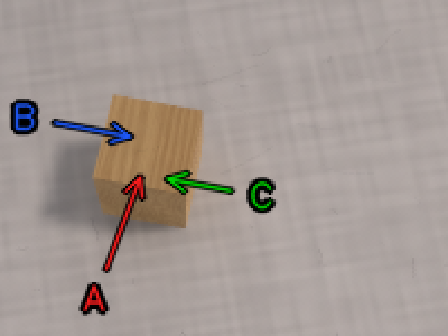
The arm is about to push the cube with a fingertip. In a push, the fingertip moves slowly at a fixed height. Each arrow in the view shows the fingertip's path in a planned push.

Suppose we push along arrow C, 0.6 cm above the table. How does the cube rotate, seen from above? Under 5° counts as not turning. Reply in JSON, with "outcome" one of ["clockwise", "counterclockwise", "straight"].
{"outcome": "straight"}
